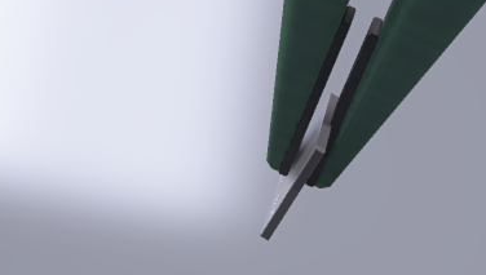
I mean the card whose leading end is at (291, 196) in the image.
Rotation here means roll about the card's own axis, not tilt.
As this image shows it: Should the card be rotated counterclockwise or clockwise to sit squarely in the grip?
counterclockwise

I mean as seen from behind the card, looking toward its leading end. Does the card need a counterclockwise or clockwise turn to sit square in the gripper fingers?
clockwise

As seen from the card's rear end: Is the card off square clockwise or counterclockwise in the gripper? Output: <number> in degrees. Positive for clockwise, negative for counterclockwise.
-8

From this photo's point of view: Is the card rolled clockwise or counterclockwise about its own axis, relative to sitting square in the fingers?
clockwise

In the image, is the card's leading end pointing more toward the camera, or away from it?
toward
